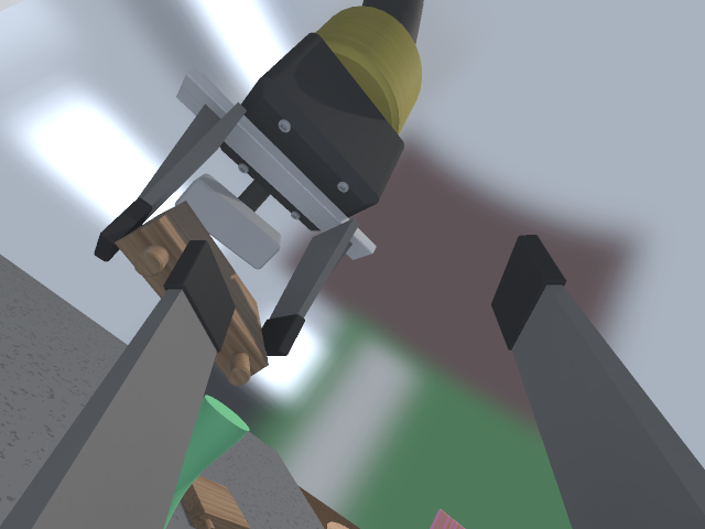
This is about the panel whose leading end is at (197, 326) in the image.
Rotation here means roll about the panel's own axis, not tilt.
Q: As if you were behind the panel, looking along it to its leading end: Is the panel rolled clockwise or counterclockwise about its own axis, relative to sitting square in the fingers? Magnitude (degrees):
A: counterclockwise, 19°

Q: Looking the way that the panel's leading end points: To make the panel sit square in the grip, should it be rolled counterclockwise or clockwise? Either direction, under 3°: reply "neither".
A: clockwise
